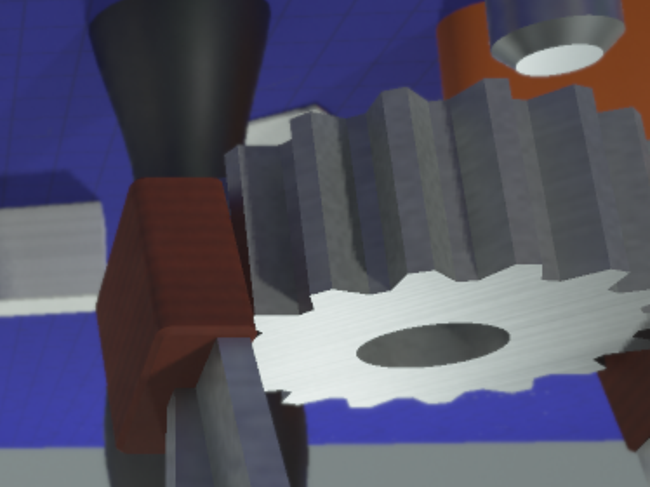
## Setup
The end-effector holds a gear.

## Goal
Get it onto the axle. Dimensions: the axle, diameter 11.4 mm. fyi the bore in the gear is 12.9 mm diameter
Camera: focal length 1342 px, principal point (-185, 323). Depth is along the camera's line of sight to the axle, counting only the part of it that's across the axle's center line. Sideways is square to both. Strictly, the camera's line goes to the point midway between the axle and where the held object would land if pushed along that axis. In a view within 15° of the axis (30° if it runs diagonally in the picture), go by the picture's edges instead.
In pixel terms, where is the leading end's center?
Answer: (407, 184)
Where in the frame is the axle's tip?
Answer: (558, 60)
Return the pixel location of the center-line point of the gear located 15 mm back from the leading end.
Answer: (429, 333)
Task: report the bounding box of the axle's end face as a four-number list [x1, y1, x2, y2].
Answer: [515, 44, 603, 75]
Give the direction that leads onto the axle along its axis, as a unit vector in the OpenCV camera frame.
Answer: [0.00, -0.98, 0.21]
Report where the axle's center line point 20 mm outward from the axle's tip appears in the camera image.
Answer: (584, 261)
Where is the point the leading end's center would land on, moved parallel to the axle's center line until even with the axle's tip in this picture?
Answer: (395, 64)
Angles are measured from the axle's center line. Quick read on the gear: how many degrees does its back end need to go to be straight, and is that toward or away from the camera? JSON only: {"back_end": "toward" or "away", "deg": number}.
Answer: {"back_end": "away", "deg": 7}
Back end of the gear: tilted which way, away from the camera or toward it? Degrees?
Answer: Toward the camera, 7°
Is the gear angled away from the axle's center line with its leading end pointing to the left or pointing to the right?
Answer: Left
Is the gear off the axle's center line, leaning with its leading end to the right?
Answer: No
